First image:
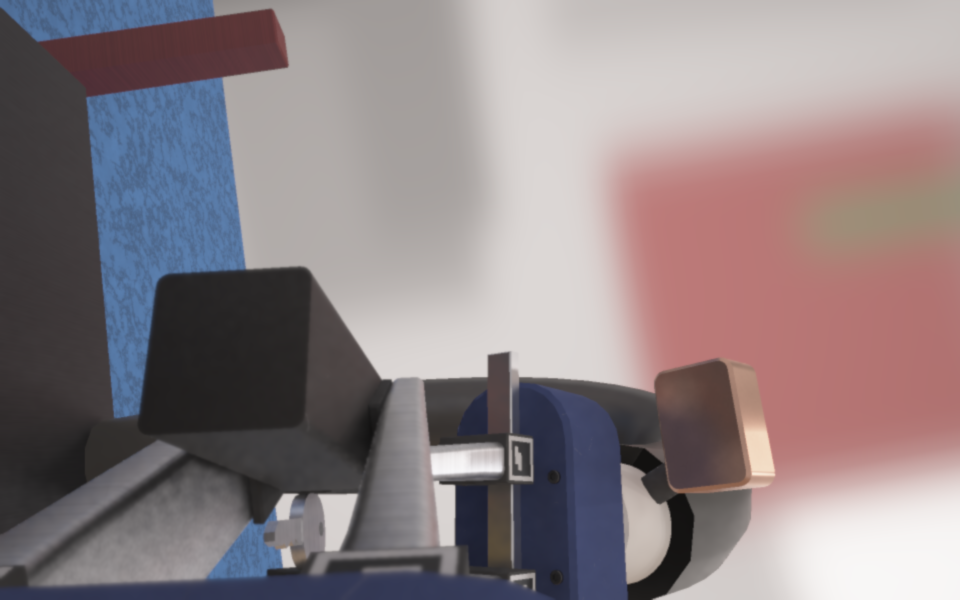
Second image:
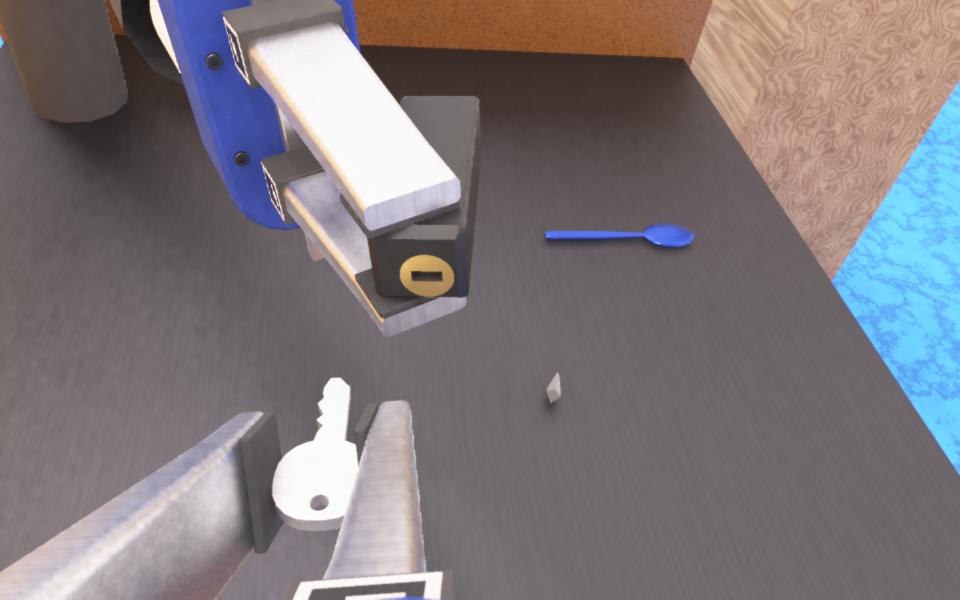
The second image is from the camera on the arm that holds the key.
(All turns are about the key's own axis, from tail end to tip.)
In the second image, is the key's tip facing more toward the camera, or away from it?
Away
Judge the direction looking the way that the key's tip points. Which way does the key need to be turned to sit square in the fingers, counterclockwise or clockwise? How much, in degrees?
Counterclockwise, 6°
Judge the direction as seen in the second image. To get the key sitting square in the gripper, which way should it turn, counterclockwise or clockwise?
Counterclockwise
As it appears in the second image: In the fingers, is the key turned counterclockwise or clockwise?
Clockwise
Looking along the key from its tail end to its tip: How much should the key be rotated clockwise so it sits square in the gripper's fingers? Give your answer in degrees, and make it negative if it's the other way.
-6
